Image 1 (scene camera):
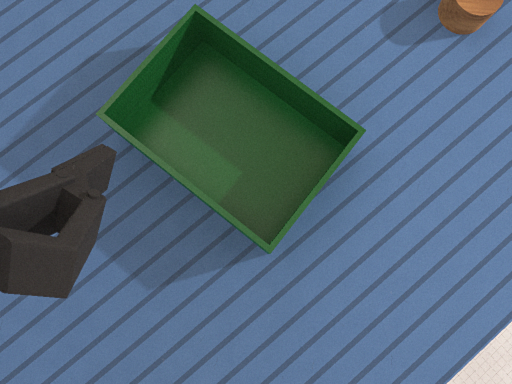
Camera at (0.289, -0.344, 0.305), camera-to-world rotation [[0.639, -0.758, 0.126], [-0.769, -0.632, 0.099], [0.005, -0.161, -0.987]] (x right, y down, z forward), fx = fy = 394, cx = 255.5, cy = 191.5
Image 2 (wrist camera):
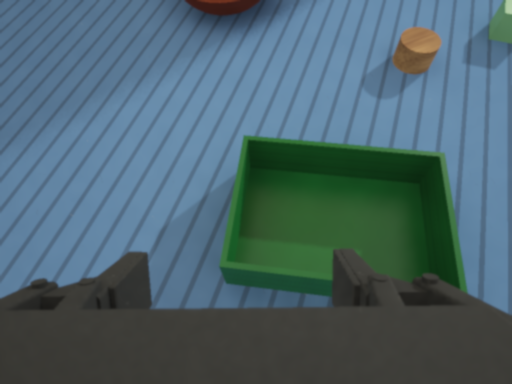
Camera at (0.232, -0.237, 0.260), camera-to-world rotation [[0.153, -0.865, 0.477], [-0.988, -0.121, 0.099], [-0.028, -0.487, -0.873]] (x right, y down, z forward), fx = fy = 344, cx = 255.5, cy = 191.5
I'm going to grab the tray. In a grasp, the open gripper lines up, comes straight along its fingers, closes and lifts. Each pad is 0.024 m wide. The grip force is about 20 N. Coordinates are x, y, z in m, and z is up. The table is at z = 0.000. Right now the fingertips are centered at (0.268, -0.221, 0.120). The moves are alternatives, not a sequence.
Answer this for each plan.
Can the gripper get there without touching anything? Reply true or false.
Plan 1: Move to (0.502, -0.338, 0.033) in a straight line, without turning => true
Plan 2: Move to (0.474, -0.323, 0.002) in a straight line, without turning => false
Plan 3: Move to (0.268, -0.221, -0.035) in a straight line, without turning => false
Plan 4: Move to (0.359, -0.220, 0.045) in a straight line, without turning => true
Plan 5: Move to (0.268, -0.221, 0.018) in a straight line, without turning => true
